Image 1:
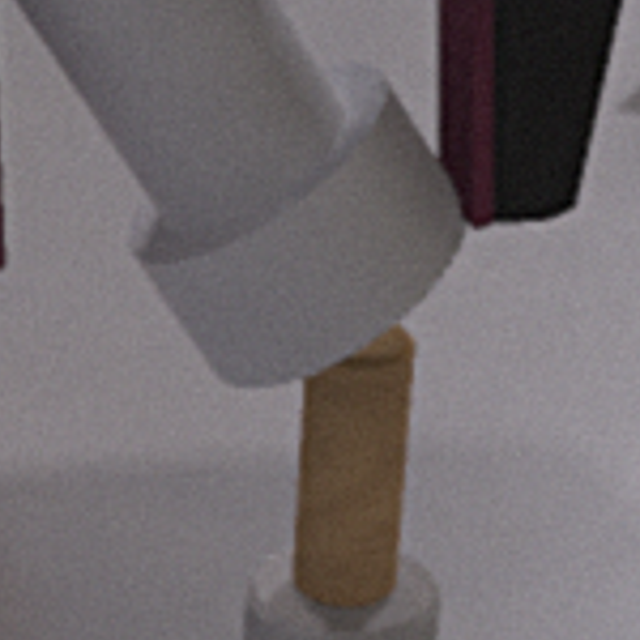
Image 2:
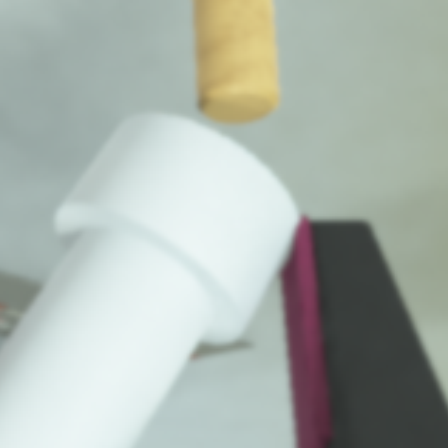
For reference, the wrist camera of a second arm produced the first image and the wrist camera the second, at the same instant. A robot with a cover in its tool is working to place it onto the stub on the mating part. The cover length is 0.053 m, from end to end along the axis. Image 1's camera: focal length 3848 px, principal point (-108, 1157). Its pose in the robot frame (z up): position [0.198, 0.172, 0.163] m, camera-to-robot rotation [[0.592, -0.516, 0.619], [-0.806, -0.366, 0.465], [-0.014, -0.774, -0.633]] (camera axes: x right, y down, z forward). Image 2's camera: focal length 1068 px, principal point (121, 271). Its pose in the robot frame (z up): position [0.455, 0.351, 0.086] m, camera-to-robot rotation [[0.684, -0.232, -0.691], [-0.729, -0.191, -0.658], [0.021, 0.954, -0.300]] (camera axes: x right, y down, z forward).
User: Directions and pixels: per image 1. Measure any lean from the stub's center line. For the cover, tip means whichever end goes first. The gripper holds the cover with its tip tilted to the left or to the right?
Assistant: The tip is tilted to the right.

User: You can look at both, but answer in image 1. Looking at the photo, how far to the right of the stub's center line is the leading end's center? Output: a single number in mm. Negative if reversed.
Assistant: -1.6

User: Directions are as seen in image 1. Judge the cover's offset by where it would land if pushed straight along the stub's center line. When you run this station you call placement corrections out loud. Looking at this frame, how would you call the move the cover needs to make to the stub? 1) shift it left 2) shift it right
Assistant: 2

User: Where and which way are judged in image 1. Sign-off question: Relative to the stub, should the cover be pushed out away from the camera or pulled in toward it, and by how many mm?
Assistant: Out away from the camera, 4.7 mm

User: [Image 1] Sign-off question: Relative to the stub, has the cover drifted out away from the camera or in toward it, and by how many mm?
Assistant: In toward the camera, 4.7 mm
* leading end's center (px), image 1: (339, 291)
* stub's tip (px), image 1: (361, 335)
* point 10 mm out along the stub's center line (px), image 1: (371, 193)
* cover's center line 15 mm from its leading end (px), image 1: (217, 104)
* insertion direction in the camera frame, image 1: [0.01, 0.77, 0.63]
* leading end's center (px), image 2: (207, 185)
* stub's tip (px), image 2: (238, 109)
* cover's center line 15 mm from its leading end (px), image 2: (118, 318)
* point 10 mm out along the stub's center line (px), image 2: (244, 217)
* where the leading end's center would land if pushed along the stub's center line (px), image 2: (204, 130)
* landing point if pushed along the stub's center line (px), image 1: (334, 367)
